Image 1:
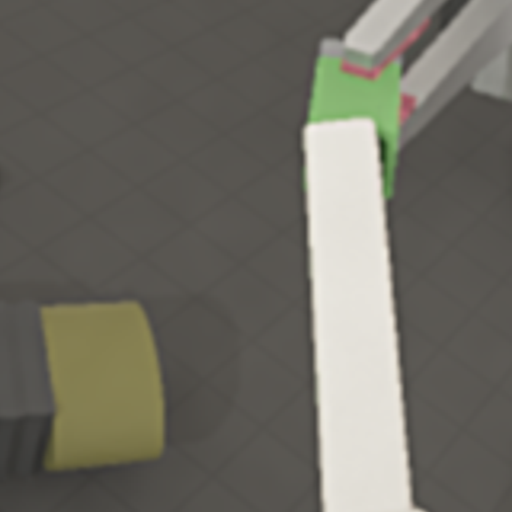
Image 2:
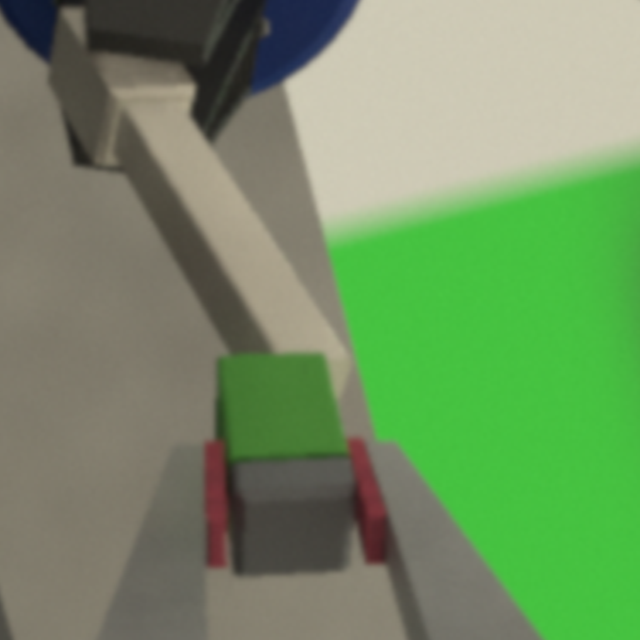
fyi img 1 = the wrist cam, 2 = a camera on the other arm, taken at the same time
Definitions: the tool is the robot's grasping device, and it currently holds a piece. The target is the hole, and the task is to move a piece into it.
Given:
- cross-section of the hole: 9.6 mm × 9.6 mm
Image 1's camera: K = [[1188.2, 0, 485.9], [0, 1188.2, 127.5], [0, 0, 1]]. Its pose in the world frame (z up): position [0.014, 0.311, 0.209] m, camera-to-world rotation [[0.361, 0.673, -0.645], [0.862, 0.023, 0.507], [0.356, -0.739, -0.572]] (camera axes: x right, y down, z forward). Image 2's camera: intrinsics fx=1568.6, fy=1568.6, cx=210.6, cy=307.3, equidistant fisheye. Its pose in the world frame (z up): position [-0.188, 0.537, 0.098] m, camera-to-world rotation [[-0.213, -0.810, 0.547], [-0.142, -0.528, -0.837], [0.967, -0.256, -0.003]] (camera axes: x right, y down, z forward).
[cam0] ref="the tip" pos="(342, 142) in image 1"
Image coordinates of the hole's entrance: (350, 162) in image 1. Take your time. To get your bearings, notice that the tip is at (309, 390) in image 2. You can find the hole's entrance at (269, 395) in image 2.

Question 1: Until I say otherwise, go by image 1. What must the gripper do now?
Tilt the piece's rear end 8° to the left and 18° toward the viewer, pivoting on its tip. Twist it 10° clockwise, as seen from its rear end. Shift the piece 1 mm to the right and 5 mm away from the viewer. Then slide it straight in.
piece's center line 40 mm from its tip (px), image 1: (361, 412)
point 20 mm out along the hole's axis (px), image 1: (342, 254)
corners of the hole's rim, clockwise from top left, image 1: (318, 132), (387, 138), (381, 191), (315, 186)
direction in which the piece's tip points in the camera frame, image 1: [-0.13, -0.80, 0.59]
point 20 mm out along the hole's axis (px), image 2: (251, 297)
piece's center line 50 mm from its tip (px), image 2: (158, 147)
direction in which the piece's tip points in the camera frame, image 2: [0.38, 0.64, -0.67]
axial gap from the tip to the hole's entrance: 2 mm
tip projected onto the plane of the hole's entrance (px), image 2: (312, 403)
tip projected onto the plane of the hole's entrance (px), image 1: (343, 132)
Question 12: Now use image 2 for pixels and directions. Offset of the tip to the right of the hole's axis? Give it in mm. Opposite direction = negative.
5
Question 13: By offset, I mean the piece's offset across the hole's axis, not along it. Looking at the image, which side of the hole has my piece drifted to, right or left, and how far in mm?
Right, 5 mm
